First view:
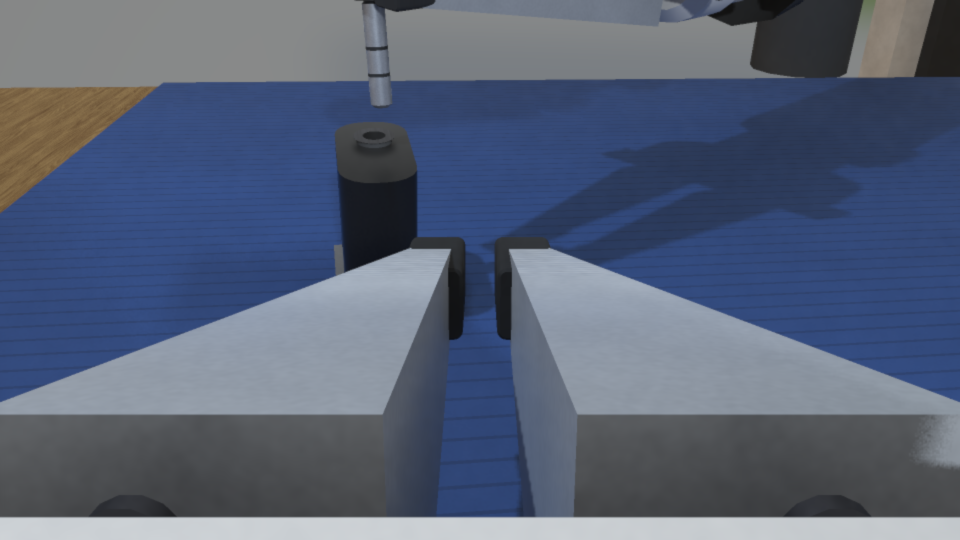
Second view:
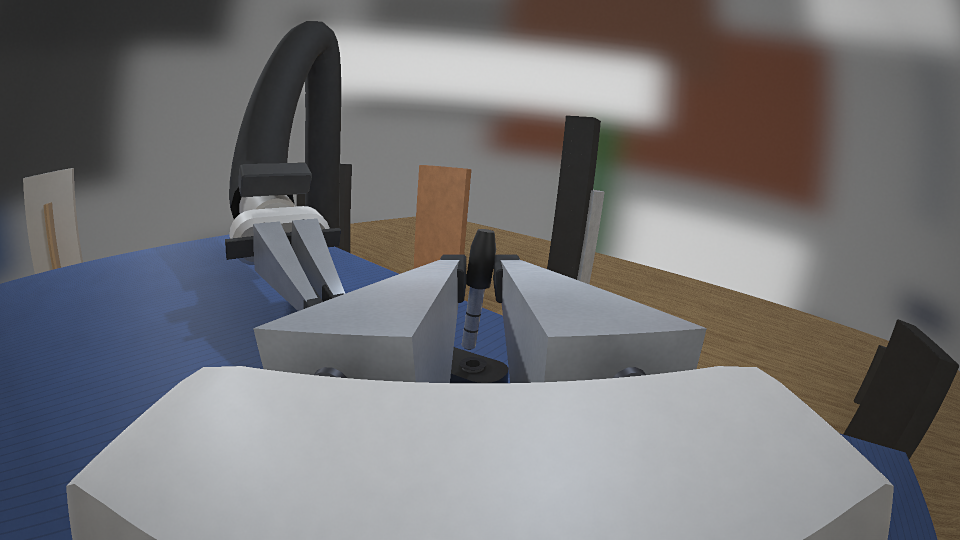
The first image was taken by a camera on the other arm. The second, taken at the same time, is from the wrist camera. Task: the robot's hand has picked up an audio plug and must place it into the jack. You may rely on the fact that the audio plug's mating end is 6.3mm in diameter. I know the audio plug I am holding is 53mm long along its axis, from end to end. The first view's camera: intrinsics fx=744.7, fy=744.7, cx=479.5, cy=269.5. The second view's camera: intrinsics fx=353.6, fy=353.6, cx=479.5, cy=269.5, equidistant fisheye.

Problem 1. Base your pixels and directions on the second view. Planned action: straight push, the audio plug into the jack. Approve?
No. Swing the audio plug's back end 8° left and 3° farther from the camera, pivoting on its tip. Shift the audio plug 2 mm right and 2 mm farther from the camera. Then slide it straight in.
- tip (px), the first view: (381, 106)
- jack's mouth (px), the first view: (373, 135)
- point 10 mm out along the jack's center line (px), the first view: (372, 103)
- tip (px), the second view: (468, 347)
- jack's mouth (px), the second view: (473, 363)
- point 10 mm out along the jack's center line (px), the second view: (472, 344)
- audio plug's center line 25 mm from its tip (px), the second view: (476, 295)
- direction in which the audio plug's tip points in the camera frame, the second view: [-0.15, 0.95, 0.28]
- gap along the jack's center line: 9 mm
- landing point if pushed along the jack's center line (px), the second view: (468, 365)
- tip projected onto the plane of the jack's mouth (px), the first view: (382, 136)
